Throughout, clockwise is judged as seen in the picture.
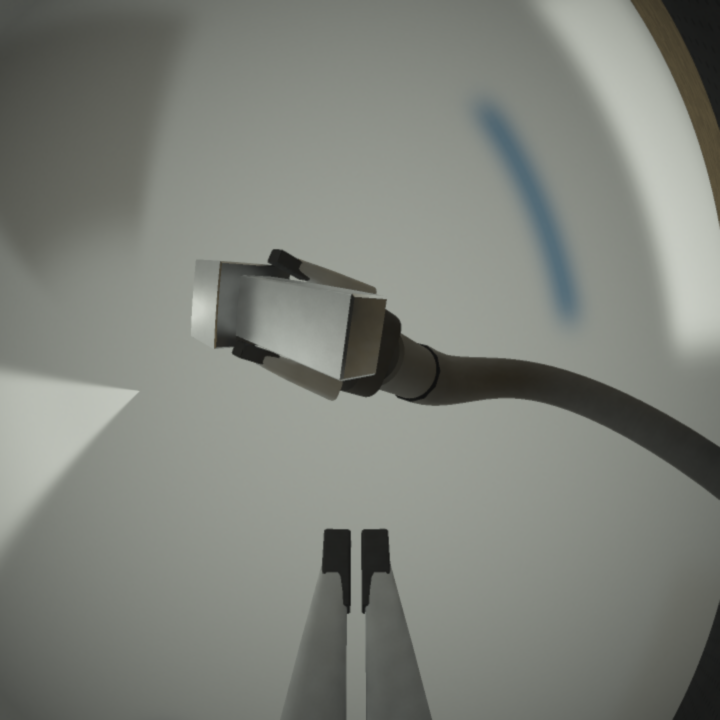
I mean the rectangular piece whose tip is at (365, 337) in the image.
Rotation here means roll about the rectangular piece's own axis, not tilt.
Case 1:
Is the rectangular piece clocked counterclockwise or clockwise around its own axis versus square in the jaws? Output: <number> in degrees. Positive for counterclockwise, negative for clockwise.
19
